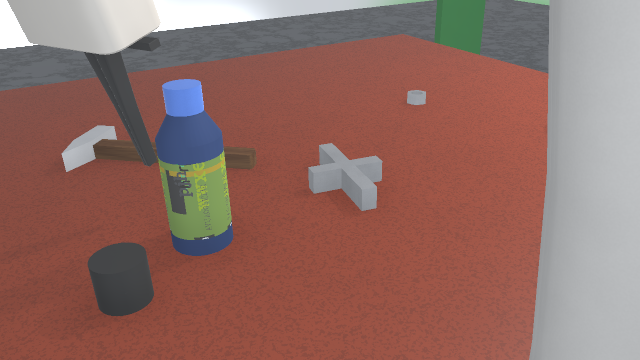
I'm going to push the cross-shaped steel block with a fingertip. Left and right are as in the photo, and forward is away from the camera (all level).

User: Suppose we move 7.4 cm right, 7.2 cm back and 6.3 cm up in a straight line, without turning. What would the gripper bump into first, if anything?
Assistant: The bottle
